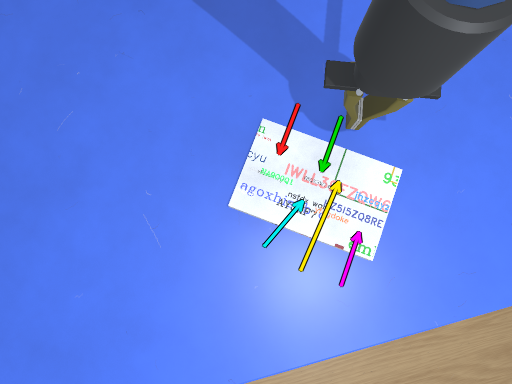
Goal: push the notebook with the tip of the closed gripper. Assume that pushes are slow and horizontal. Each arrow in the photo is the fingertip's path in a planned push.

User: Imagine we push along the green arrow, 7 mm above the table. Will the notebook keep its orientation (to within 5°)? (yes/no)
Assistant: yes
